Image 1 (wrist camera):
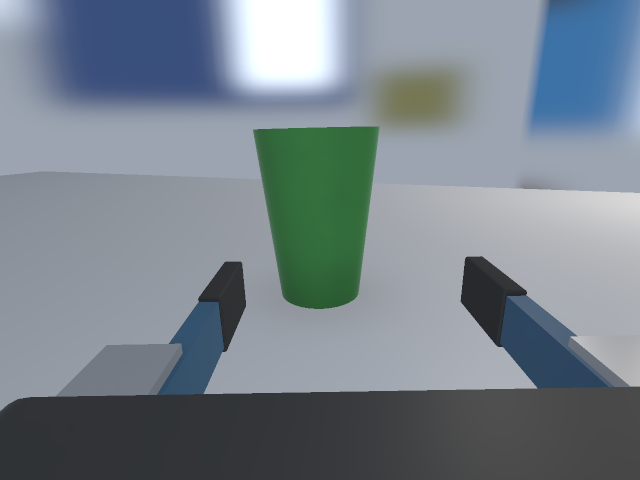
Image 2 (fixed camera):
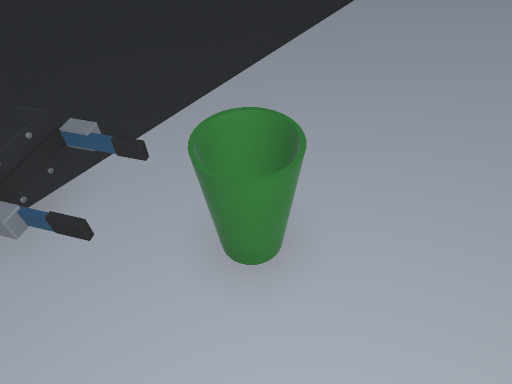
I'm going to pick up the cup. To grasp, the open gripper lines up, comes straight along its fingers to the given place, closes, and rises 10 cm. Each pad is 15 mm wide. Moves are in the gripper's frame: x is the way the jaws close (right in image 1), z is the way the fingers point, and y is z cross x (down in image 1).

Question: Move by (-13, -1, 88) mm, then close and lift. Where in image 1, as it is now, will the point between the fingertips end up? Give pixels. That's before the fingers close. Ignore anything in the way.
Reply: (317, 219)

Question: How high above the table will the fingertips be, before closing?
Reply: 50 mm

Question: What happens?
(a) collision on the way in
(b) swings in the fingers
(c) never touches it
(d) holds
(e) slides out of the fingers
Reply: d
